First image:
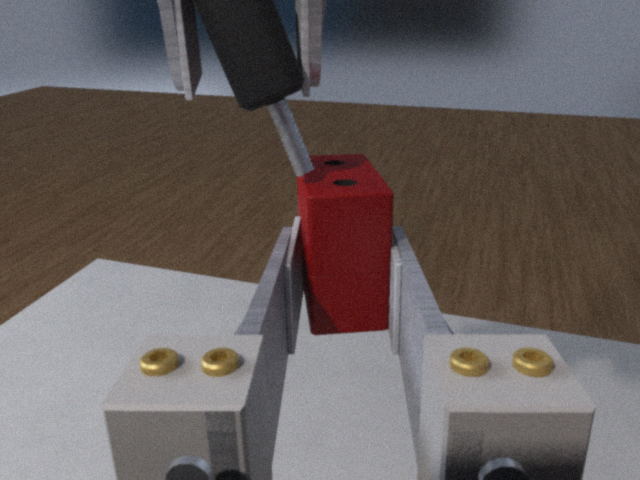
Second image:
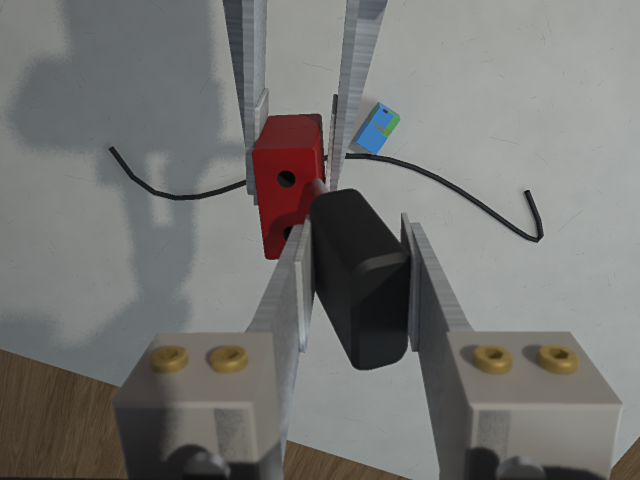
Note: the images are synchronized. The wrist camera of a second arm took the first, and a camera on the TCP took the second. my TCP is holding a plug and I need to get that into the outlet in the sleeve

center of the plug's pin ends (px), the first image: (304, 166)
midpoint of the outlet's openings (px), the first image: (339, 172)
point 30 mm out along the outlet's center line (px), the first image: (338, 43)
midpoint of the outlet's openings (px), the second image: (288, 207)
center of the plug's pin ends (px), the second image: (316, 211)
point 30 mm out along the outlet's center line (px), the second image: (277, 258)
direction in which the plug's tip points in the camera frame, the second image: [-0.30, -0.52, 0.79]
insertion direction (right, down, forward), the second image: [0.05, -0.49, 0.87]
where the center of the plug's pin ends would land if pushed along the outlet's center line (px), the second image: (316, 209)
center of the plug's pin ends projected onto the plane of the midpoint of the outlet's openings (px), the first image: (304, 172)
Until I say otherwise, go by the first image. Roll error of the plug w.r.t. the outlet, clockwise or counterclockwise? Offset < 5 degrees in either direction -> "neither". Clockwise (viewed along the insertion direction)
neither
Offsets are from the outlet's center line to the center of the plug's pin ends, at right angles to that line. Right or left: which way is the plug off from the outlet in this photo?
It's off to the left.
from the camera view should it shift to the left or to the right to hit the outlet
to the right
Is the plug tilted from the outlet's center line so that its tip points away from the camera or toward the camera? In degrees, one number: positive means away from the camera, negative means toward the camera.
-3
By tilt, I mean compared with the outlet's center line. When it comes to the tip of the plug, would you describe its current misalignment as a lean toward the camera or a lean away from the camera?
Toward
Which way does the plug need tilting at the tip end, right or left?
Left
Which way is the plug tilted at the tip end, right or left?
Right
